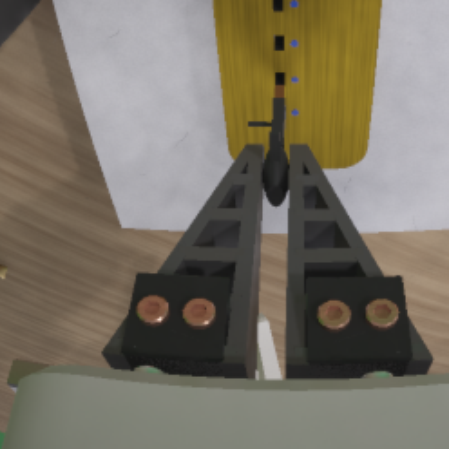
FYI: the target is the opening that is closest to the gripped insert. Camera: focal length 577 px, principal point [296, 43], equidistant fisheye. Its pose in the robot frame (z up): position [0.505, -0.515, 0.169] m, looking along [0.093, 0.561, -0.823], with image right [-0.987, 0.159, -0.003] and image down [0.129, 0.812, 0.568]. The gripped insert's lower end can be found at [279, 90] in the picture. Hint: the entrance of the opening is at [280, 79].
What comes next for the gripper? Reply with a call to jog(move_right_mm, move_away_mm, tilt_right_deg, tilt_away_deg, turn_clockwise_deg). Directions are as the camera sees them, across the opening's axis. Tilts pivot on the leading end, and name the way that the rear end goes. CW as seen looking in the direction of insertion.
jog(0.0, 0.0, 0, 0, 0)

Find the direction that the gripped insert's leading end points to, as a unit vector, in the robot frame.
[0.00, 0.00, -1.00]

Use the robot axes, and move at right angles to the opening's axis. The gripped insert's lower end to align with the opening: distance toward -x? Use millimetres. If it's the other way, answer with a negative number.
0

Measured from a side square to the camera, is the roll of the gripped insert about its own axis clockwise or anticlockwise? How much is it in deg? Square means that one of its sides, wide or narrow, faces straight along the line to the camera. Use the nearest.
Hard to tell from this view: somewhere between 17° clockwise and 16° anticlockwise. A closer look or another angle would help.

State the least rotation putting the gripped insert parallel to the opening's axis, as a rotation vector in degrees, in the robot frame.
[0, 0, 0]

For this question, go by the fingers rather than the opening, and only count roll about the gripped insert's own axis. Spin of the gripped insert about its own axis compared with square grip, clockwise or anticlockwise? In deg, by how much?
Unclear from this view: somewhere between 27° clockwise and 6° anticlockwise. I'd look again from closer, or from another side.

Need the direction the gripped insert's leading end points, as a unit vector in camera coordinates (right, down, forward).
[0.00, -0.57, 0.82]

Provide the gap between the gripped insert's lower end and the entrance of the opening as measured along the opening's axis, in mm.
5

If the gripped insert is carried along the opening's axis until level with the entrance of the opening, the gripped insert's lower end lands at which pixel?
[280, 79]

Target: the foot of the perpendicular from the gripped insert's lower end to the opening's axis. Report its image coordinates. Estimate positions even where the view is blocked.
[279, 90]

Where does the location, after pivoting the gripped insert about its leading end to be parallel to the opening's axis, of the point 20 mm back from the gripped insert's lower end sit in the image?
[277, 140]
